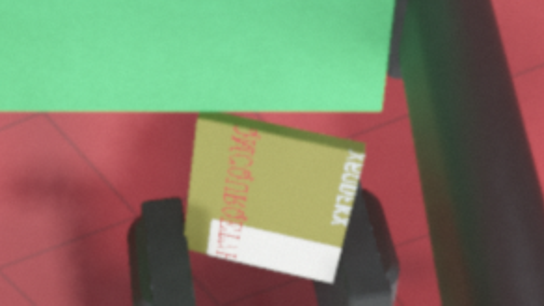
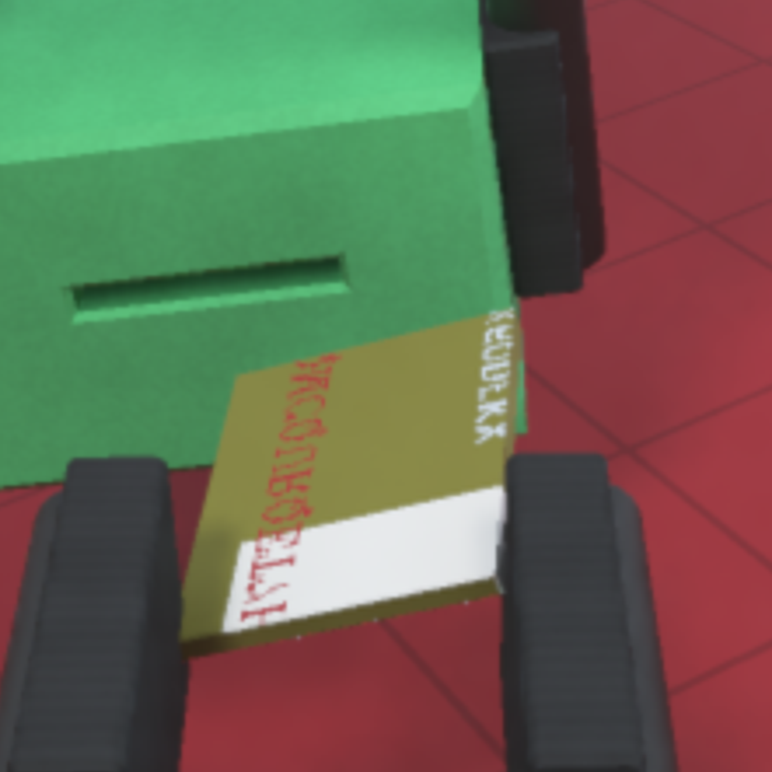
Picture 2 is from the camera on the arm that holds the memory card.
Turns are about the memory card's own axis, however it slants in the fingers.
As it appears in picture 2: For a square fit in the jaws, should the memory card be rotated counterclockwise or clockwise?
clockwise
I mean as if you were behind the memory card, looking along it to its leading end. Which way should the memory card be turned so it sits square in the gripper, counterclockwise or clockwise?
clockwise
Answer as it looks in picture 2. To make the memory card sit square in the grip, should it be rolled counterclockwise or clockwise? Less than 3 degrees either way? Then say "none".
clockwise
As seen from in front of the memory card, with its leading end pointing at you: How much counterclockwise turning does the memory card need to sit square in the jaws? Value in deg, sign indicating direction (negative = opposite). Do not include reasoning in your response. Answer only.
19
